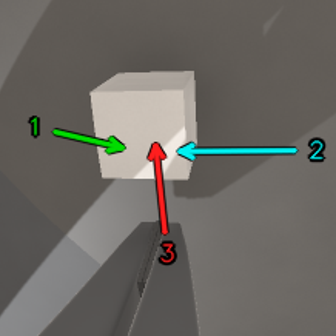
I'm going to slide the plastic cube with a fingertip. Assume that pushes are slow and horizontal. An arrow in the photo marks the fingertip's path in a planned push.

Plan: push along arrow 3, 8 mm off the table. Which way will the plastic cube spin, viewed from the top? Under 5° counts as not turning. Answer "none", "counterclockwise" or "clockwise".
none
